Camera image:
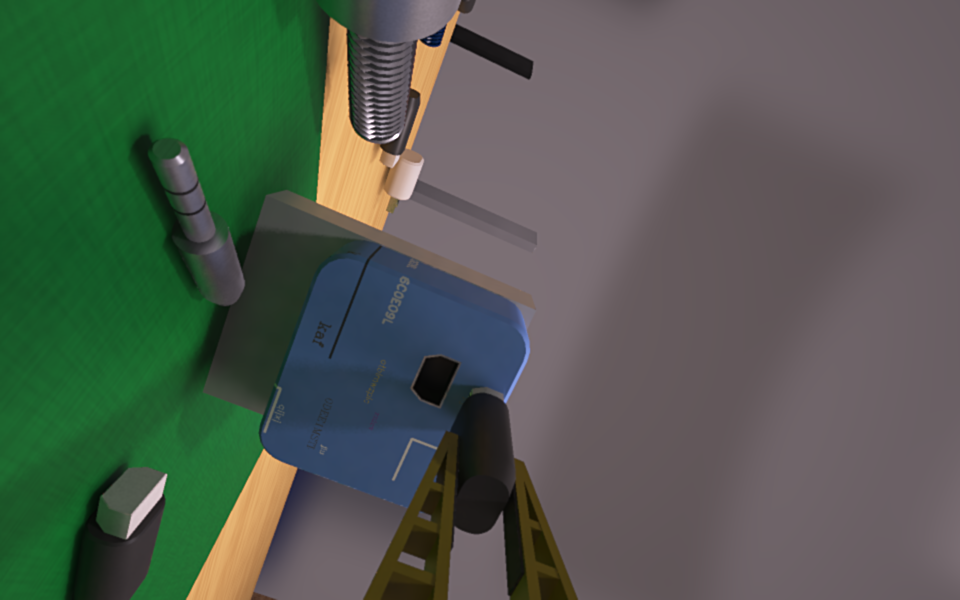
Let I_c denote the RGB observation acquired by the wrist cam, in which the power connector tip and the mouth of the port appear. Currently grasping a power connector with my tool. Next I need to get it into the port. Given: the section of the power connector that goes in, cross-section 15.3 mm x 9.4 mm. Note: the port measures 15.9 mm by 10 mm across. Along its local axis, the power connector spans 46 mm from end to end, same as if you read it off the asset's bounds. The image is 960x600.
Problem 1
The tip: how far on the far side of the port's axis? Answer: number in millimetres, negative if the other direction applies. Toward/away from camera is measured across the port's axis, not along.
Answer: 8.5
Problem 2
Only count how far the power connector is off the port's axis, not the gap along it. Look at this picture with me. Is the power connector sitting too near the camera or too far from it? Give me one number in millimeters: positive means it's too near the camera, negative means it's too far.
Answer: -8.5 mm
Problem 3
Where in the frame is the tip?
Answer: (479, 408)
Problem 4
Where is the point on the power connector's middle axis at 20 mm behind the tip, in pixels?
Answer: (479, 442)
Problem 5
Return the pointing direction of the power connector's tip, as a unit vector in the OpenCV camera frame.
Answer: [0.00, -0.29, 0.96]
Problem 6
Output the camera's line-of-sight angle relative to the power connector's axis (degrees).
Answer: 28 degrees
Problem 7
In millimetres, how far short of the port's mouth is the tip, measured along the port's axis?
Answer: 0.2 mm
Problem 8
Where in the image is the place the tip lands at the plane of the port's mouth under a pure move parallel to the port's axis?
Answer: (479, 407)
